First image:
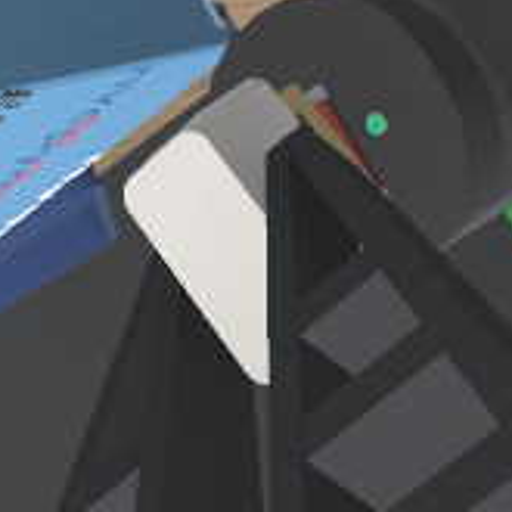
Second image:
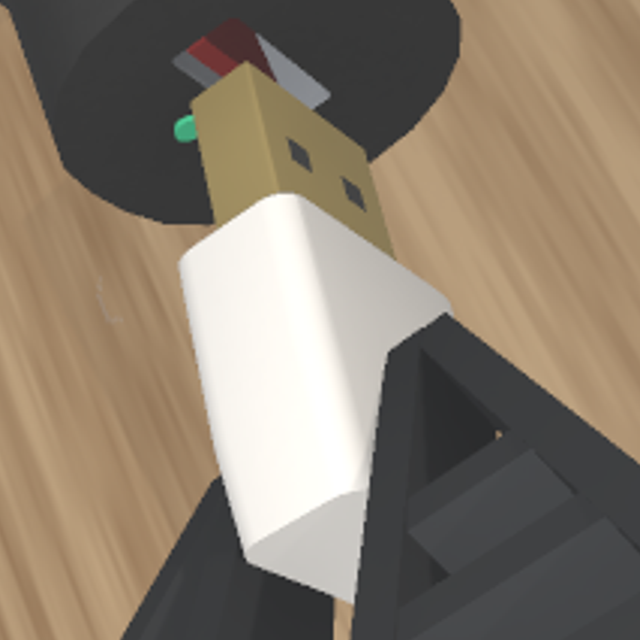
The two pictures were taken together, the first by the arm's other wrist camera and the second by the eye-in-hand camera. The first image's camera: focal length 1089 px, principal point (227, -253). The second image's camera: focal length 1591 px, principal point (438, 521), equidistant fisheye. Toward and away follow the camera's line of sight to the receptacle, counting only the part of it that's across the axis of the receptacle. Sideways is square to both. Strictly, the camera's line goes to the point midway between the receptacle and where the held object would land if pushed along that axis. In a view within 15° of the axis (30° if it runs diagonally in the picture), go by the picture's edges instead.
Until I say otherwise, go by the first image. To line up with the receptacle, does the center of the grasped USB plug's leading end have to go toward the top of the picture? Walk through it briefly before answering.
Tip at (318, 147), receptacle at (335, 152)
Gap along the axis ≈ 3.2 mm
Pushed straight in, it lands at (330, 142)
Its miss has a component of 10.7 px toward the top of the picture
Scale that way ≈ 11.04 px/mm
Offset = 10.7 / 11.04 = 1.0 mm
Final answer: no

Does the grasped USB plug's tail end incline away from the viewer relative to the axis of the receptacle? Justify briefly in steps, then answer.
Tip at (318, 147)
30 mm back along its center line: (227, 254)
If it were straight, that would be at (161, 204)
The difference has a component of 44.7 px toward the viewer
At about 12.69 px/mm, that's 44.7 / 12.69 = 3.5 mm
Its tail end leans asin(3.5 / 30) = 7° that way, so its tip points away from the viewer
Final answer: no

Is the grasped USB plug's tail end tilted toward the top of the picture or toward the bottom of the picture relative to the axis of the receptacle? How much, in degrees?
down, 9°

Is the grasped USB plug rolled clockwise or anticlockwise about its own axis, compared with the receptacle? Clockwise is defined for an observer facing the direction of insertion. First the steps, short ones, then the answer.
Across its tip, its midline runs from (277, 95) to (360, 200)
Matched to the receptacle, that would run from (281, 92) to (356, 203)
So it's rolled about 5° anticlockwise
Final answer: anticlockwise

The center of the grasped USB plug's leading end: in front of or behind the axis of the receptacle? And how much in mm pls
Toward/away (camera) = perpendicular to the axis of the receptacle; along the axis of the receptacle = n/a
behind, 0.1 mm

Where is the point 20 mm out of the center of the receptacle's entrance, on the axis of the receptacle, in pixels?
(247, 186)

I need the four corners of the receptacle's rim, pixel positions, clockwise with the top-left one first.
(283, 109), (320, 82), (390, 198), (351, 224)

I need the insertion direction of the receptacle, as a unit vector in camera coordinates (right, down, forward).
[0.44, 0.19, 0.88]

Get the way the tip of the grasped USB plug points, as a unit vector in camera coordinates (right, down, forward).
[0.29, 0.11, 0.95]

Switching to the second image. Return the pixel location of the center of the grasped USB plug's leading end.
(279, 124)

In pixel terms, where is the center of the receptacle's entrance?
(254, 78)

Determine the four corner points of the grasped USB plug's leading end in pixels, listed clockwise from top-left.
(187, 100), (245, 57), (365, 148), (310, 185)

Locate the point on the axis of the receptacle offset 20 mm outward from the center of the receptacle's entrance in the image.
(375, 347)

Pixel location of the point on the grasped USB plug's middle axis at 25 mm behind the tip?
(369, 476)

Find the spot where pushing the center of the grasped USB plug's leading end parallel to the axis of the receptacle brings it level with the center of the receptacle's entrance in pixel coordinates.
(261, 85)
